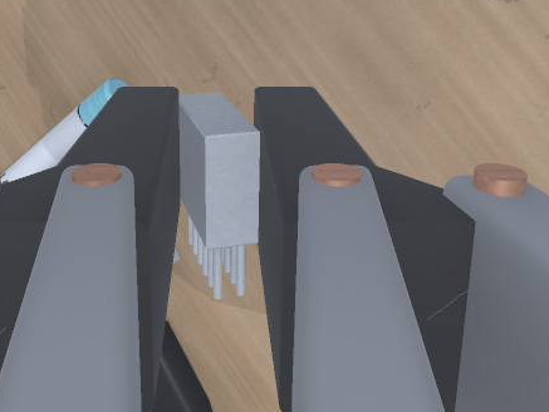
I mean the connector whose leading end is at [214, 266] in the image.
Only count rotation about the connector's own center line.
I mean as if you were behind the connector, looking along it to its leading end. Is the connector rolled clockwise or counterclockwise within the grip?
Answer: counterclockwise
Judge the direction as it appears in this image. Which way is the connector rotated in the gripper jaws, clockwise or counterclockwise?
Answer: counterclockwise
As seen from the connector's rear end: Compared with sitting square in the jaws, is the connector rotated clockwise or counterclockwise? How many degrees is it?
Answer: counterclockwise, 14 degrees
